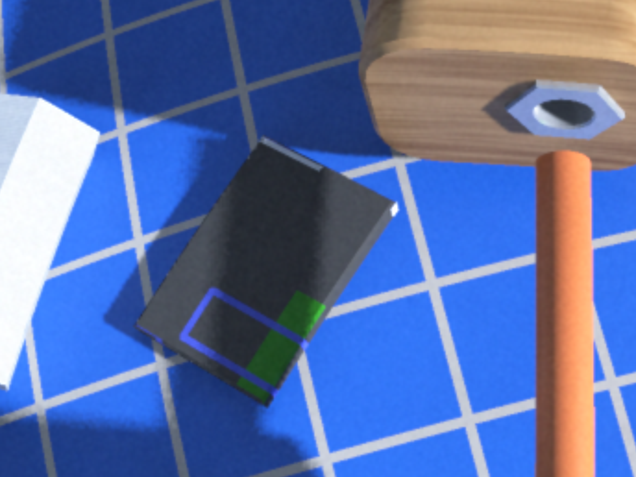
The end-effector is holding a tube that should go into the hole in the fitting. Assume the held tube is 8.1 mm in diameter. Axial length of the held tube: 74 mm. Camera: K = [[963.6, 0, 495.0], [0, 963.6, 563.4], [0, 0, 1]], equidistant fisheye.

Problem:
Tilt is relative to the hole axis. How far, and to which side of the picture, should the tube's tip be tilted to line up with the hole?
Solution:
4° to the right
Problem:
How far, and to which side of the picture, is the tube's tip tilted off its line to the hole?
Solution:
4° to the left
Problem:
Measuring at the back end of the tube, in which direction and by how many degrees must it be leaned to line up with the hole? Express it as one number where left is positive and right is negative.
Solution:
+4°
